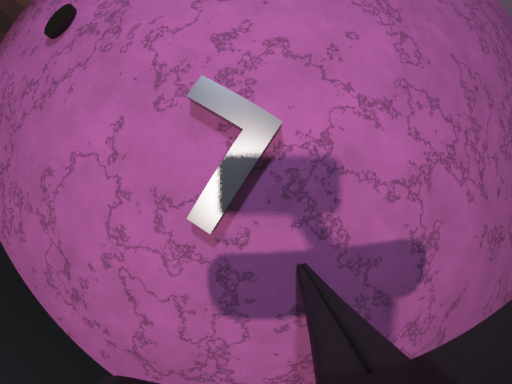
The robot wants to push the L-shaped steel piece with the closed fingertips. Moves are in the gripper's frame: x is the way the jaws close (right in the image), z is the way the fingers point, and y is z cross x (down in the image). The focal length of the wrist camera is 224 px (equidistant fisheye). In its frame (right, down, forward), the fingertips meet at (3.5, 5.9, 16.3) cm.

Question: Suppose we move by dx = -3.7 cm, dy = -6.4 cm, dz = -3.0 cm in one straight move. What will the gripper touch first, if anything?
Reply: Nothing
